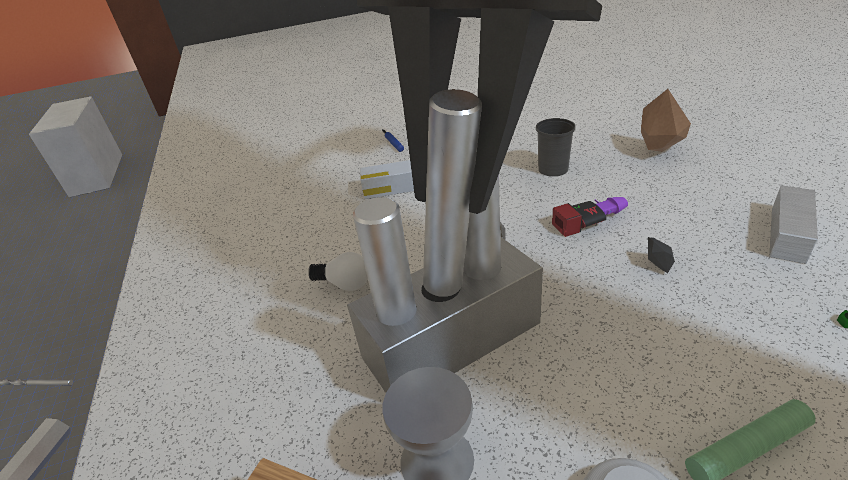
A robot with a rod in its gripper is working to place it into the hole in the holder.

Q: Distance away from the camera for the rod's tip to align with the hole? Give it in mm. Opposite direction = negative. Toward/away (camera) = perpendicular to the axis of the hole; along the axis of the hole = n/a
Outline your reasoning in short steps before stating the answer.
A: Bottom at [442, 283], hole at [440, 288]
Gap along the axis ≈ 1.6 mm
Pushed straight in, it lands at [442, 285]
Its miss has a component of 2.1 px farther from the camera
Scale that way ≈ 1.24 px/mm
Offset = 2.1 / 1.24 = 1.7 mm
=> -1.7
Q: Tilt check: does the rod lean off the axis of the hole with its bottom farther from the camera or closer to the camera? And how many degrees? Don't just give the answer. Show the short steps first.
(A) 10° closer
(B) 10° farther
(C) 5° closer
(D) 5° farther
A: If it were straight, the rod would be seen about 48° from end-on
It's seen about 43° from end-on
Its rear end leans 48 - 43 = 5° closer to the camera, so its bottom points farther from the camera
=> D
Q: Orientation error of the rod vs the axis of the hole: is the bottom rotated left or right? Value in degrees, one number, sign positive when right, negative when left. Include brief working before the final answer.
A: Bottom at [442, 283]
50 mm back along its center line: [447, 211]
If it were straight, that would be at [433, 206]
The difference has a component of 13.7 px right
At about 2.1 px/mm, that's 13.7 / 2.1 = 6.5 mm
Its rear end leans asin(6.5 / 50) = 7° that way, so its bottom points left
=> -7
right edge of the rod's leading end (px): [459, 283]
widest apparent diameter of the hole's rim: 39 px
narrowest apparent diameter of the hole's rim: 26 px
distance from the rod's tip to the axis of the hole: 2.0 mm
